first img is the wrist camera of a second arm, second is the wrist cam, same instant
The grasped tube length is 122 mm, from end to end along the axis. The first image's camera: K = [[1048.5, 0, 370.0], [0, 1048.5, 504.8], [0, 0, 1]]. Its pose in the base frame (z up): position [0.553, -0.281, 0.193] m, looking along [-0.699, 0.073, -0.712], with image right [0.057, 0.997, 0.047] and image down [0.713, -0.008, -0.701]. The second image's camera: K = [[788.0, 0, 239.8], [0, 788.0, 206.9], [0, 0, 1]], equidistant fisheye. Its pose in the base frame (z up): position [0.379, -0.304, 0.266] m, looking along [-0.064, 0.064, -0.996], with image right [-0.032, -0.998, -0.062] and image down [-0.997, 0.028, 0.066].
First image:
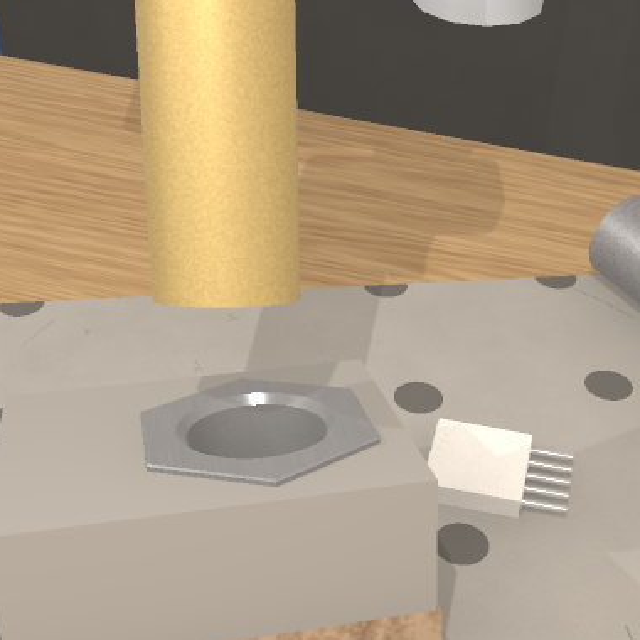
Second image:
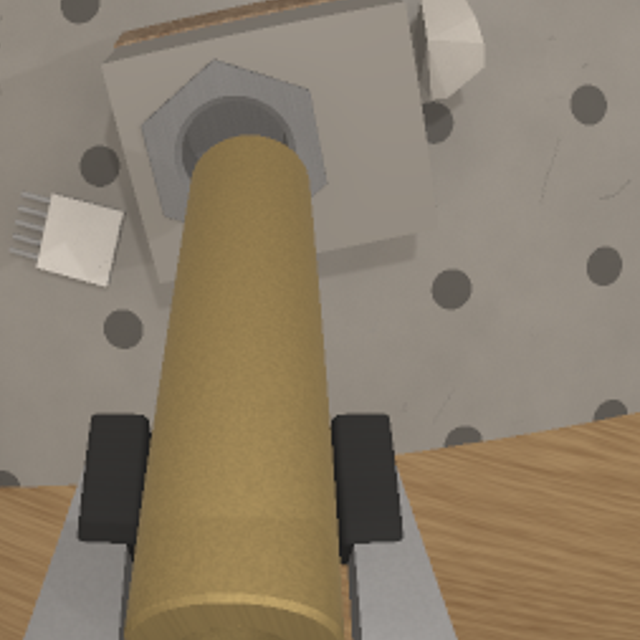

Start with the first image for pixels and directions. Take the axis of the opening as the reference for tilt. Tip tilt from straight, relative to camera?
11° toward the camera.
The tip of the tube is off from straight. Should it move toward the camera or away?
away
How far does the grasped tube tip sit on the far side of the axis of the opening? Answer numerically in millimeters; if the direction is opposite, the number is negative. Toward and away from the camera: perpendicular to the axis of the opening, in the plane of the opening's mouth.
0.7
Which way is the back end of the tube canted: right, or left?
It's canted right.
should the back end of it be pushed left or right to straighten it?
left
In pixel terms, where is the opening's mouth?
(256,423)
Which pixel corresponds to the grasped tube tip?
(226,299)
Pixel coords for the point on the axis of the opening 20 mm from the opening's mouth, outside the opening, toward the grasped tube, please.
(249,335)
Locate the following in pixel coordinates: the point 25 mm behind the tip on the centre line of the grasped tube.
(222,171)
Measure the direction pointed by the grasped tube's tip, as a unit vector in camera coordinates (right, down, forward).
[0.00, 0.96, 0.29]
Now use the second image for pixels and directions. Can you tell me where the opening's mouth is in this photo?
(235,155)
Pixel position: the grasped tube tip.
(250,188)
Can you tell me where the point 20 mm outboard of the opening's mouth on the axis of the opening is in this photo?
(234,177)
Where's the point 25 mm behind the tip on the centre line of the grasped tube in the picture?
(248,245)
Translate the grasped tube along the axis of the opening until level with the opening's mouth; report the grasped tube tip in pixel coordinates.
(249,155)
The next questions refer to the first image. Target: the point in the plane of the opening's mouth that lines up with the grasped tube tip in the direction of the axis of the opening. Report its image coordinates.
(238,423)
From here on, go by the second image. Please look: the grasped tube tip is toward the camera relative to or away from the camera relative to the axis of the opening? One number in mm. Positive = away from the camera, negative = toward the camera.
0.2
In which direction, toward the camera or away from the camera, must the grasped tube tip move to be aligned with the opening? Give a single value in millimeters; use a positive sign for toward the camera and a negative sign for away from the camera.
0.2
